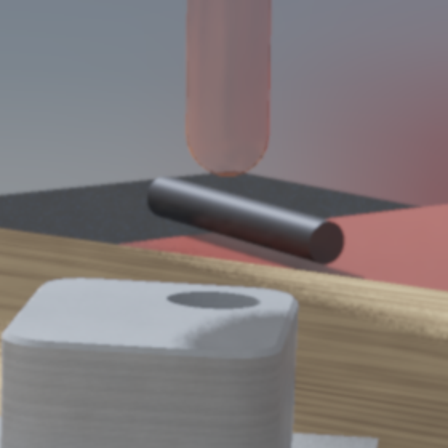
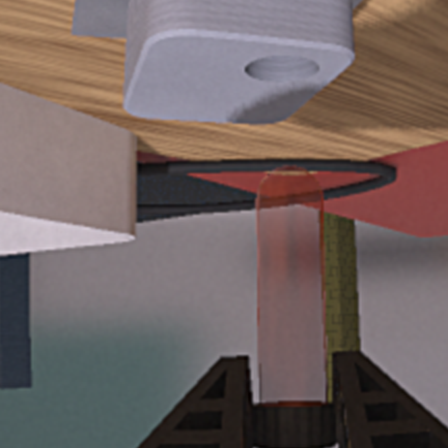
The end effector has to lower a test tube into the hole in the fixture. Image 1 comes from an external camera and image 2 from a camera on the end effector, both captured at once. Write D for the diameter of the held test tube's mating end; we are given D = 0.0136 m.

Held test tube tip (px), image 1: (227, 175)
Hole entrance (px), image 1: (213, 300)
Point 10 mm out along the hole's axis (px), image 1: (215, 240)
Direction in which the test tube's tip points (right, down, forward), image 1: [-0.03, 0.96, 0.26]
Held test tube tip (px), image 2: (289, 167)
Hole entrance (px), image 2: (282, 69)
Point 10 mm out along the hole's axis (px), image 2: (282, 114)
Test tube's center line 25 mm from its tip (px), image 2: (291, 288)
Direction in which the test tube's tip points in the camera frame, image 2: [-0.03, -0.99, 0.16]
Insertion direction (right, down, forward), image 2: [-0.04, -0.99, 0.13]
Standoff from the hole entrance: 21.0 mm
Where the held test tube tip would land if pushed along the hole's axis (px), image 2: (287, 72)
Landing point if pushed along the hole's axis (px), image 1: (222, 302)
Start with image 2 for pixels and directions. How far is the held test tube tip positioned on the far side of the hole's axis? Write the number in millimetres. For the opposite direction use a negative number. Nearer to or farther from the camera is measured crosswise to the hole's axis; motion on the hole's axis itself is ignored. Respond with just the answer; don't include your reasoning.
1.7
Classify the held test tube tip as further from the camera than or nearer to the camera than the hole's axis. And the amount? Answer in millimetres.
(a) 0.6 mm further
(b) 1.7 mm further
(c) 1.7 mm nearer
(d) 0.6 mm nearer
b
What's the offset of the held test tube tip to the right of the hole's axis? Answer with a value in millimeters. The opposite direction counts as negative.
1.1
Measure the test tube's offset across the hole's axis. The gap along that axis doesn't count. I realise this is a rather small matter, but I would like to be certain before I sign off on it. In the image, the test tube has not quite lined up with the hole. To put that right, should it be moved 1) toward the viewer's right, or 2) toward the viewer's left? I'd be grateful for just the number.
2
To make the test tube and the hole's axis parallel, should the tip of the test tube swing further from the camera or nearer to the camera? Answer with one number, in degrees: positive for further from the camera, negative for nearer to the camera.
-1
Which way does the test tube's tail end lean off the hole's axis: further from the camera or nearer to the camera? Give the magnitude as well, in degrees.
Nearer, 1°
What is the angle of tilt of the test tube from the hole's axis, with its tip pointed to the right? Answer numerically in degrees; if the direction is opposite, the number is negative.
1
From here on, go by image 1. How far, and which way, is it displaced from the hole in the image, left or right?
1.5 mm right
